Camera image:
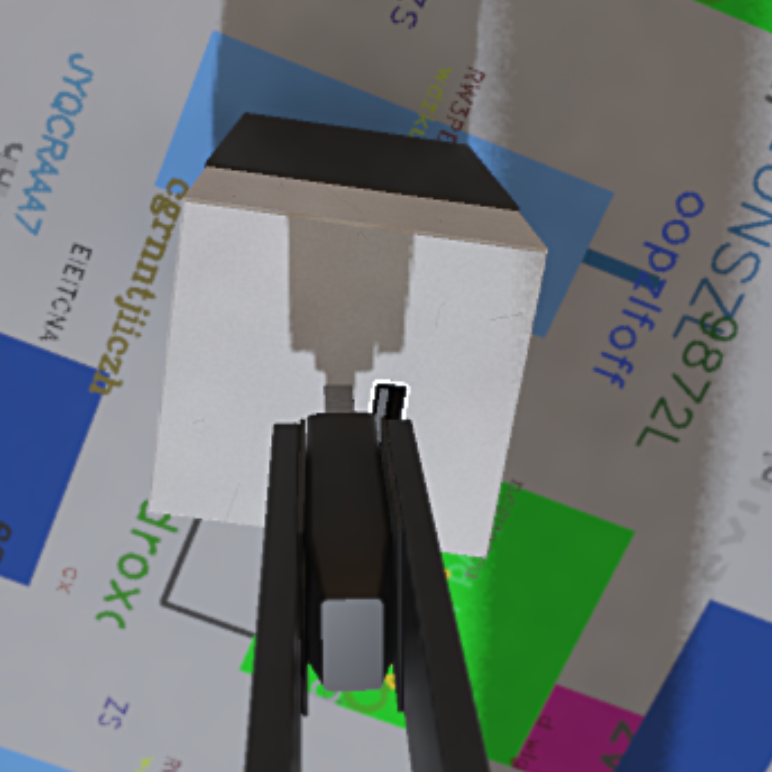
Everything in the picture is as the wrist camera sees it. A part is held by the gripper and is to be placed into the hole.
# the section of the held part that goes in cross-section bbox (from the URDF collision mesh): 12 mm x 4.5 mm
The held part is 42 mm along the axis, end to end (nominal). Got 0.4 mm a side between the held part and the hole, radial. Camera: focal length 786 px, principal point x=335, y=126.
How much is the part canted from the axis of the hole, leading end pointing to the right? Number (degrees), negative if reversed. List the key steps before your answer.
Leading end at x=338, y=419
30 mm back along its center line: x=347, y=559
If it were straight, that would be at x=337, y=555
The difference has a component of 9.5 px to the right
At about 8.43 px/mm, that's 9.5 / 8.43 = 1.1 mm
Its back end leans asin(1.1 / 30) = 2° that way, so its leading end points to the left
So: -2
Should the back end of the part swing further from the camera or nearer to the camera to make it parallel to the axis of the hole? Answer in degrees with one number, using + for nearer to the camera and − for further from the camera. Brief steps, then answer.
Leading end at x=338, y=419
30 mm back along its center line: x=347, y=559
If it were straight, that would be at x=337, y=555
The difference has a component of 4.9 px further from the camera
At about 7.52 px/mm, that's 4.9 / 7.52 = 0.7 mm
Its back end leans asin(0.7 / 30) = 1° that way, so its leading end points nearer to the camera
So: 1
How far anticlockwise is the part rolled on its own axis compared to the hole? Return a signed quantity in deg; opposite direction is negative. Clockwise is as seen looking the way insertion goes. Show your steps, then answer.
Across its leading end, its midline runs from x=324, y=419 to x=353, y=418
Matched to the hole, that would run from x=324, y=417 to x=352, y=420
So it's rolled about 9° anticlockwise
So: 9
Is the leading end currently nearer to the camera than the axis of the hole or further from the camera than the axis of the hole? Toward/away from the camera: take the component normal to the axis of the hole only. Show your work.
Leading end at x=338, y=419, hole at x=385, y=418
Gap along the axis ≈ 6.8 mm
Pushed straight in, it lands at x=338, y=397
Its miss has a component of 23.9 px nearer to the camera
Scale that way ≈ 5.6 px/mm
Offset = 23.9 / 5.6 = 4.3 mm
So: nearer
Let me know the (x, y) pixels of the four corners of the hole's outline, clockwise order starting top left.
x=376, y=381, x=407, y=385, x=395, y=455, x=364, y=451
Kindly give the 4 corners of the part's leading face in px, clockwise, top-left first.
x=323, y=384, x=352, y=383, x=353, y=453, x=325, y=454
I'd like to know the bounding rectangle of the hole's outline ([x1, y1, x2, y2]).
[364, 381, 407, 455]
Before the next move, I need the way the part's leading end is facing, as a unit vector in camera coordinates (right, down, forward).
[-0.03, -0.19, 0.98]
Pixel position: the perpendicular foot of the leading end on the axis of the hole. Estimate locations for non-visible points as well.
x=388, y=442
